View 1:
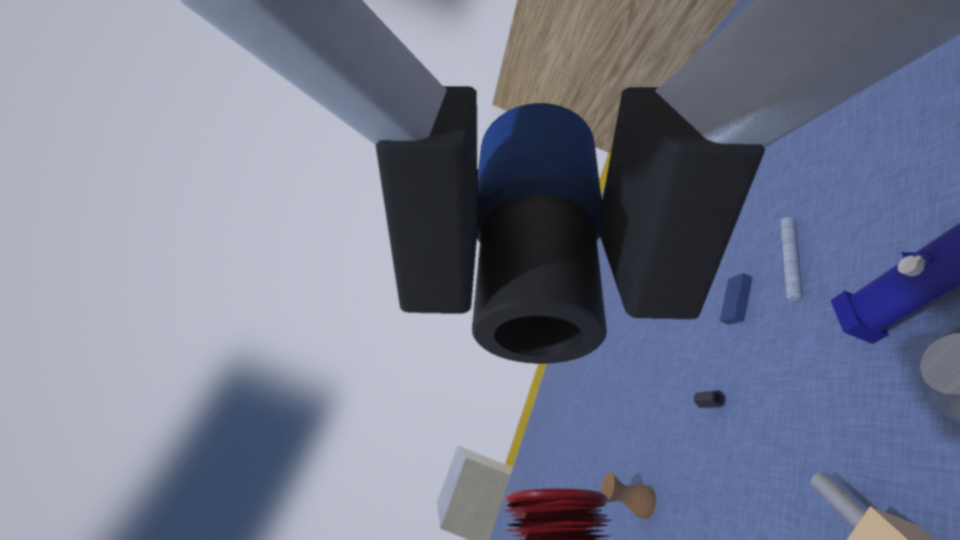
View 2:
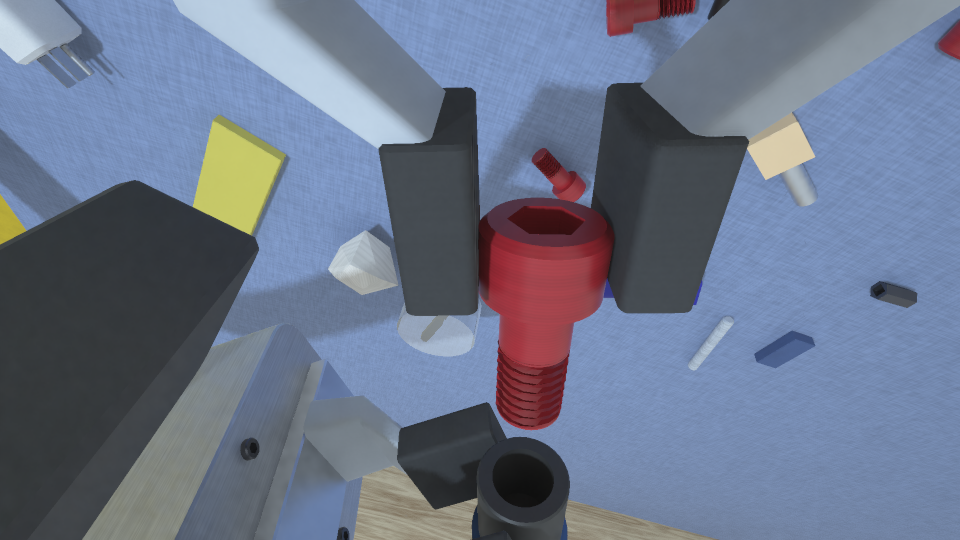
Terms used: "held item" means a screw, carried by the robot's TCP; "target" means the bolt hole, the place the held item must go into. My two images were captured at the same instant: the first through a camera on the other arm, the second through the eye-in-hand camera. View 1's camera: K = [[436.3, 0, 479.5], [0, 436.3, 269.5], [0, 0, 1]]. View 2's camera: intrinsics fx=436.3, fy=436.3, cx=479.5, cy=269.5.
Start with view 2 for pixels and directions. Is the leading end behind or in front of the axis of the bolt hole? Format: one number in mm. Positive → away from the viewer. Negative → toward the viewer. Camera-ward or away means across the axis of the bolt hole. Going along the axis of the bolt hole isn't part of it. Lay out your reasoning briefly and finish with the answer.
View 2: leading end at [528, 404], bolt hole at [523, 476]
View 1: leading end at [555, 495], bolt hole at [537, 337]
Let g be the gap along the axis, d the offset away from view 2's camera, and s the offset to the right in view 2
s ≈ 0.0 mm
In view 2 it looks 11.7 mm out along the axis: 0.51 g + 0.86 d = 11.7
In view 1 it looks 17.8 mm out along the axis: 0.89 g + 0.15 d + 0.43 s = 17.8
Solving: g = 19.7 mm, d = 1.9 mm
=> +1.9
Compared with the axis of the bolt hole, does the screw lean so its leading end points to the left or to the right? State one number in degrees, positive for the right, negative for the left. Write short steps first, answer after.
Leading end at [528, 404]
30 mm back along its center line: [542, 259]
If it were straight, that would be at [538, 266]
The difference has a component of 3.5 px to the right
At about 7.07 px/mm, that's 3.5 / 7.07 = 0.5 mm
Its back end leans asin(0.5 / 30) = 1° that way, so its leading end points to the left
=> -1
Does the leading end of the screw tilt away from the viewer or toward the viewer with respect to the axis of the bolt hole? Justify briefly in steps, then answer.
If it were straight, the screw would be seen about 39° from end-on
It's seen about 42° from end-on
Its back end leans 42 - 39 = 3° away from the viewer, so its leading end points toward the viewer
=> Toward
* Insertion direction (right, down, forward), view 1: [0.07, -0.81, 0.58]
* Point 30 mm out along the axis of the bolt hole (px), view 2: [530, 373]
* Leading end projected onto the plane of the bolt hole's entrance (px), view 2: [523, 467]
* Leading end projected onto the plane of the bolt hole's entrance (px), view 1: [551, 339]
